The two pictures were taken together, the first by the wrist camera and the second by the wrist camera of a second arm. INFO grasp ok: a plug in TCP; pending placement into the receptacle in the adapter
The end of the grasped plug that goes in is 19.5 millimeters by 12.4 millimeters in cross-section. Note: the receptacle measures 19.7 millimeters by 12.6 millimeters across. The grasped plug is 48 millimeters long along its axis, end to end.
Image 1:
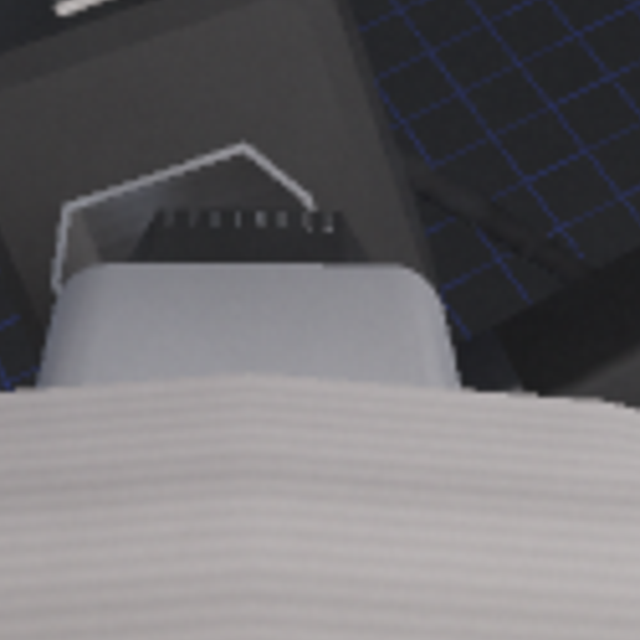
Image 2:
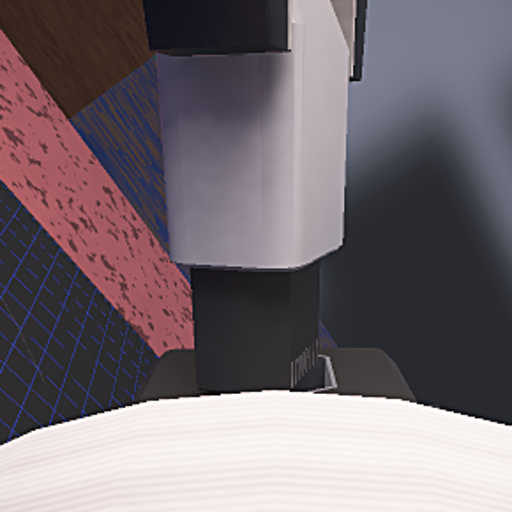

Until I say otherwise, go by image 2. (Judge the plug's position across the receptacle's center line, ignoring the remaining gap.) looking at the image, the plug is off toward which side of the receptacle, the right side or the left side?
the left side

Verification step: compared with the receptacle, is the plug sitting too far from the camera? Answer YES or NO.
NO

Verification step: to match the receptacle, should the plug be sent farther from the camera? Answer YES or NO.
YES

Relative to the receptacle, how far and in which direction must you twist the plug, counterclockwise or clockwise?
Twist it 20° counterclockwise.
